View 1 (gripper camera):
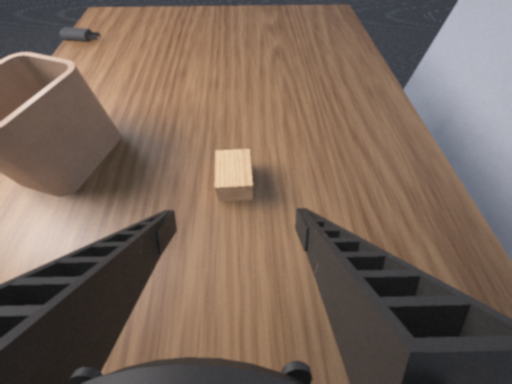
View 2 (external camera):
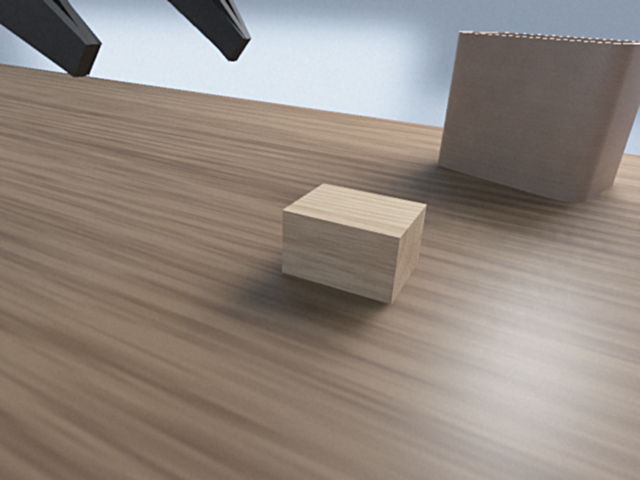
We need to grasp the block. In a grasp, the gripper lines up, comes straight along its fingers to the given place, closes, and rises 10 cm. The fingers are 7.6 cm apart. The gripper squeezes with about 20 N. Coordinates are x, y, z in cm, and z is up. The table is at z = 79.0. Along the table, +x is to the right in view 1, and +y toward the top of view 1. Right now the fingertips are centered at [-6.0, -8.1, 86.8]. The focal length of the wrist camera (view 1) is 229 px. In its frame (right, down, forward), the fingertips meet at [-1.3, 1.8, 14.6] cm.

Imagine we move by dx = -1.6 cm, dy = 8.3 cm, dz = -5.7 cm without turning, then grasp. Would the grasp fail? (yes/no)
no

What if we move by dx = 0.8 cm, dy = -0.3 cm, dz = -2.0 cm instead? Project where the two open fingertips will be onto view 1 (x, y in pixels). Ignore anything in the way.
[195, 235] and [302, 233]

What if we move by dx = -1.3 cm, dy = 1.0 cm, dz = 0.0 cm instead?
[158, 207] and [274, 205]

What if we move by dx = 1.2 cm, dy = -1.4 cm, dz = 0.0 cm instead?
[192, 241] and [317, 239]

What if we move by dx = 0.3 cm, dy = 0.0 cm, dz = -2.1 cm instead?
[188, 232] and [294, 230]
